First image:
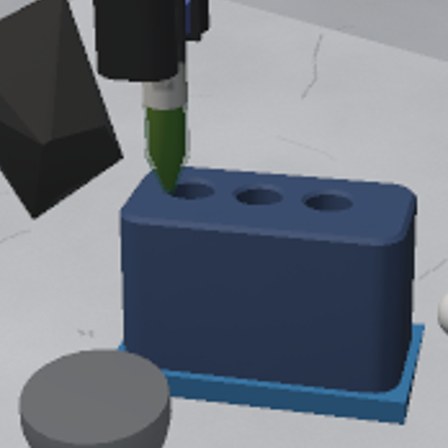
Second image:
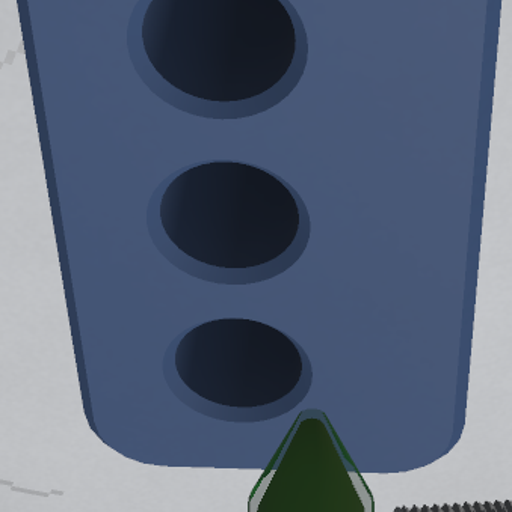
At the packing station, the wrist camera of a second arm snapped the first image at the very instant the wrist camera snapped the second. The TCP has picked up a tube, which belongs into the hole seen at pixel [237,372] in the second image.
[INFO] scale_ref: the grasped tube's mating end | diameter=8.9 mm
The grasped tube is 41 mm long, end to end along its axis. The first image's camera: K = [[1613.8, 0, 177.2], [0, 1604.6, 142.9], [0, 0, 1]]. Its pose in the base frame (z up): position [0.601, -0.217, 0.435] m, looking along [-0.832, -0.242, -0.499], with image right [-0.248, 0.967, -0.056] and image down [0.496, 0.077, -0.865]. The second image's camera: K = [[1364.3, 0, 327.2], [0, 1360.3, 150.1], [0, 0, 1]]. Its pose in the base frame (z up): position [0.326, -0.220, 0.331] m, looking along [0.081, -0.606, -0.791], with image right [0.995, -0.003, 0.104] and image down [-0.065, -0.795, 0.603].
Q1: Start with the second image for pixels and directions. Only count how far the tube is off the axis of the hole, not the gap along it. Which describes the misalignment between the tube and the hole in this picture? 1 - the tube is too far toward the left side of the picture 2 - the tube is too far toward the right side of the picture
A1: 2
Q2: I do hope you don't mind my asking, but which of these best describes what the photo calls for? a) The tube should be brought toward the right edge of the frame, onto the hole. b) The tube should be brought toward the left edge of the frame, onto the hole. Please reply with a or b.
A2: b
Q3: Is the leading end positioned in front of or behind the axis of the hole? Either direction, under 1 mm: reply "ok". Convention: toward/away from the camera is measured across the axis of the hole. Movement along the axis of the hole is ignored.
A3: behind
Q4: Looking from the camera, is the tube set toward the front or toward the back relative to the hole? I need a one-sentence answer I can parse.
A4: It is set toward the back.
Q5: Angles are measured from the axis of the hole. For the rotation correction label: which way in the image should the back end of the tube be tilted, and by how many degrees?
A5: Left, 2°
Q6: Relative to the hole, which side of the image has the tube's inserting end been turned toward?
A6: Left
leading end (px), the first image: [168, 191]
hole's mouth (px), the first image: [191, 188]
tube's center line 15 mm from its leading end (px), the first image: [166, 124]
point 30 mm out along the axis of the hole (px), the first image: [189, 52]
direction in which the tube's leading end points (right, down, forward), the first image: [0.03, 0.91, 0.41]
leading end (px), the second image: [312, 418]
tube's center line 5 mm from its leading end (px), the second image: [311, 471]
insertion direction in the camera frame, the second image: [0.04, -0.61, 0.79]
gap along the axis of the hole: 1 mm
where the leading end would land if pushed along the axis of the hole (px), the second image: [313, 404]
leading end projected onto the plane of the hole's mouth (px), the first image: [169, 197]
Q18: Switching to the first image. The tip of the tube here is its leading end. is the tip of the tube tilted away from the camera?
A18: yes
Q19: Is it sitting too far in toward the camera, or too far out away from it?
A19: Too far in toward the camera
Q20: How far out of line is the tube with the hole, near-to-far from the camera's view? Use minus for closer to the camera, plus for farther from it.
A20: -5 mm
